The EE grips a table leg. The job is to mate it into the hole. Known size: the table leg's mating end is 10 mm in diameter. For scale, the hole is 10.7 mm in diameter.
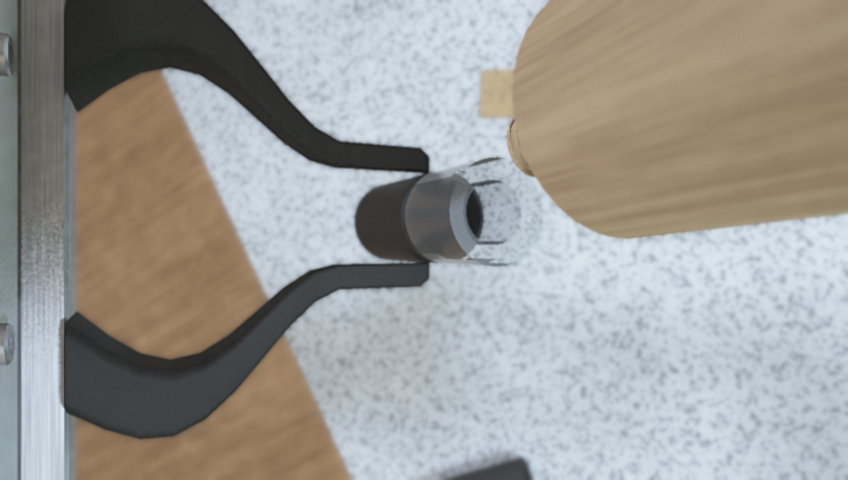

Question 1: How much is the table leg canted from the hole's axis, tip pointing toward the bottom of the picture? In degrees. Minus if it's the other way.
4
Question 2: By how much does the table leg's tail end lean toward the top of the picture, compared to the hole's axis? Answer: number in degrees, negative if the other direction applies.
4
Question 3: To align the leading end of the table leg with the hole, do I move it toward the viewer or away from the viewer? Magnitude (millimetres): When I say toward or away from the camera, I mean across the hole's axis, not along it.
2.3 mm away
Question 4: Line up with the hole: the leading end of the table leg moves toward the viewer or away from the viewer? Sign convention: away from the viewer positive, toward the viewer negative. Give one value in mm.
2.3
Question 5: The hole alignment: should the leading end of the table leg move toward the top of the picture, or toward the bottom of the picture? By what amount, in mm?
8.9 mm down
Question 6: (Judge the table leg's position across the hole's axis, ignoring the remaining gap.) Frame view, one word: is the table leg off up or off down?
up
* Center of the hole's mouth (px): [498, 211]
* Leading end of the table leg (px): [536, 143]
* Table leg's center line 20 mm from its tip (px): [649, 100]
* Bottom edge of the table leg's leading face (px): [542, 178]
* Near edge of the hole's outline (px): [470, 217]
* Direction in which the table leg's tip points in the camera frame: [-0.41, 0.06, 0.91]
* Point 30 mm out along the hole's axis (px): [642, 198]
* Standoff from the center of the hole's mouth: 15.3 mm
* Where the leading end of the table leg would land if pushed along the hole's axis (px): [477, 158]
